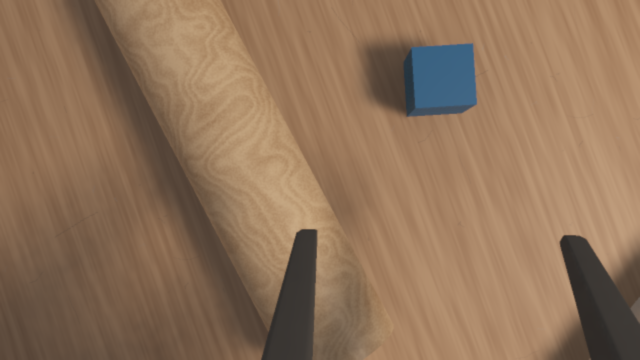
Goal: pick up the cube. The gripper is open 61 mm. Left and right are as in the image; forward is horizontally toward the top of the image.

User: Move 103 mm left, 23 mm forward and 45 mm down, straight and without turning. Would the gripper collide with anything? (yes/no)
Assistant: yes

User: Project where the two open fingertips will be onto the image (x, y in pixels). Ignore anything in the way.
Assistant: (27, 154) and (201, 157)

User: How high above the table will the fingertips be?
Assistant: 24 mm

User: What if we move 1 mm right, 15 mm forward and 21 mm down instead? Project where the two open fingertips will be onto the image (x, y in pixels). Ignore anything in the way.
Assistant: (321, 174) and (530, 179)
